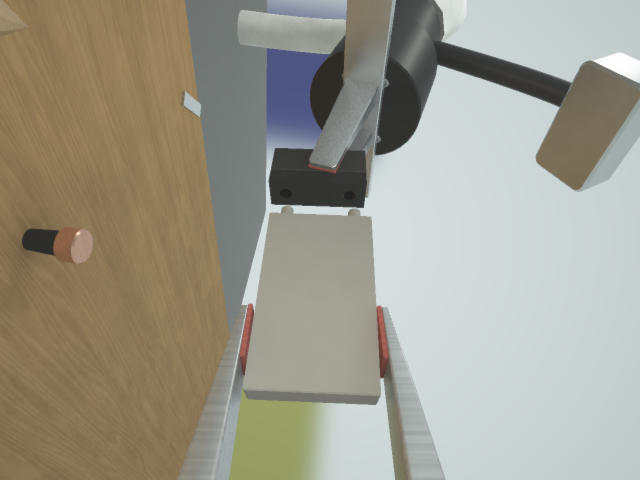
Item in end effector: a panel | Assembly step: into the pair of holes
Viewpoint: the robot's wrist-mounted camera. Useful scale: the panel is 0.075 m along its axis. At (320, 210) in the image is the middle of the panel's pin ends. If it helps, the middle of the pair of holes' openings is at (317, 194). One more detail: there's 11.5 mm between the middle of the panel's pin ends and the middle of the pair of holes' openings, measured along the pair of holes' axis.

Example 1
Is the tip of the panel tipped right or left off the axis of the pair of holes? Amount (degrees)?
left, 0.7°

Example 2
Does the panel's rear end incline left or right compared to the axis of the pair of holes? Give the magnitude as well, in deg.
right, 0.7°

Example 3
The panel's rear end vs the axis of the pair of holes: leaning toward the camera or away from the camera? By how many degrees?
away, 3.6°

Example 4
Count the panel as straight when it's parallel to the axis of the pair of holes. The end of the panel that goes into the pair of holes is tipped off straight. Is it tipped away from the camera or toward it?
toward
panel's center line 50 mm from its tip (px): (315, 320)
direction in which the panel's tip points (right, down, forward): [0.04, -0.79, 0.61]
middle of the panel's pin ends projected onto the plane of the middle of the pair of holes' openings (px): (322, 191)
